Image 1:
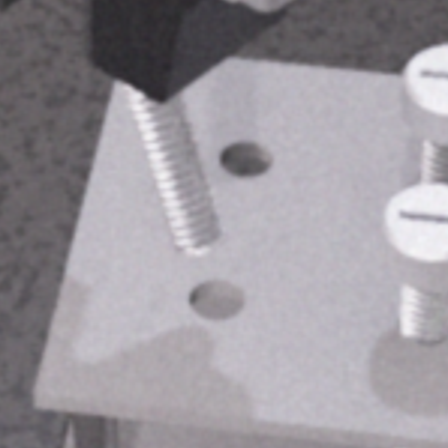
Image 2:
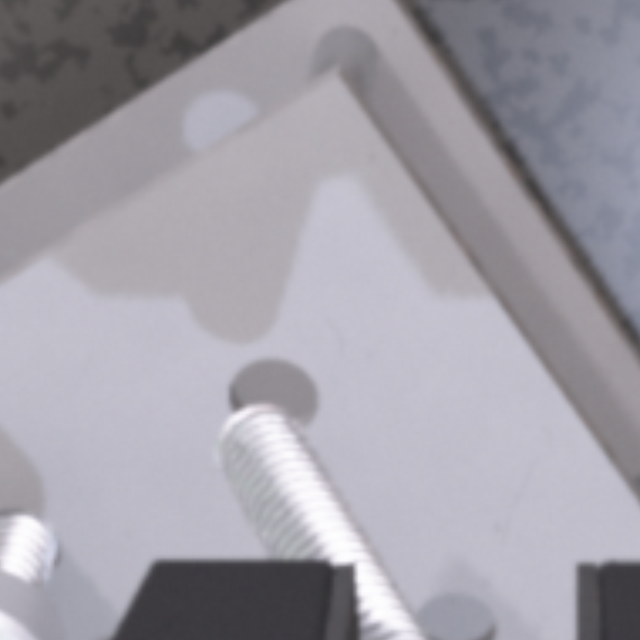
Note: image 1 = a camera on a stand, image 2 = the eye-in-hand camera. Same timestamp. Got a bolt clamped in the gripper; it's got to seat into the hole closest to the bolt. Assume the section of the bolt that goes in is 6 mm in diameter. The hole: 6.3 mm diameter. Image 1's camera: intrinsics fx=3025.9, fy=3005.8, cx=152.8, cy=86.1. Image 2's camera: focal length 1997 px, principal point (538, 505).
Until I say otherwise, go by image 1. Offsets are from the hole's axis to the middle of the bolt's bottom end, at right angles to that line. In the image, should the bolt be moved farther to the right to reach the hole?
Yes
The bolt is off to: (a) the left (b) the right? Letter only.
a
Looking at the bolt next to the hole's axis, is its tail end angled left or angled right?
Left
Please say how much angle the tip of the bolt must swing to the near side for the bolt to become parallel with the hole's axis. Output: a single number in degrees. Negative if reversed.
-15
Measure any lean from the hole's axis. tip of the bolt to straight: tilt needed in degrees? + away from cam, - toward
+15°
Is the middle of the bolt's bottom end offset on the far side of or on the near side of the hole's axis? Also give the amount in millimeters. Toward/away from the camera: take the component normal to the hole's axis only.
Near side, 1.7 mm
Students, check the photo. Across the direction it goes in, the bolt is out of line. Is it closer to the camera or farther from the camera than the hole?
Closer
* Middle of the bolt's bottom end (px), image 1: (201, 243)
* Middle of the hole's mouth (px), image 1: (217, 300)
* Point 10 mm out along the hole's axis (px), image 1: (218, 235)
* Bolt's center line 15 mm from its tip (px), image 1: (163, 123)
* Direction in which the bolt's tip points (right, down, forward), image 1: [0.27, 0.87, 0.42]
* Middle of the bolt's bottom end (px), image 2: (257, 442)
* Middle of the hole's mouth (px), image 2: (273, 398)
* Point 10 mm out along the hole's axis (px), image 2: (257, 471)
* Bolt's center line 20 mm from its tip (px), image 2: (352, 610)
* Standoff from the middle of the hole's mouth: 10.5 mm
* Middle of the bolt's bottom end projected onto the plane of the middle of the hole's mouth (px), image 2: (275, 366)
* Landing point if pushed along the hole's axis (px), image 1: (200, 311)
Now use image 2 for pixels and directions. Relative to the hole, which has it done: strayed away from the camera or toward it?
toward
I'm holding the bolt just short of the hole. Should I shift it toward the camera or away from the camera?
I should shift it away from the camera.
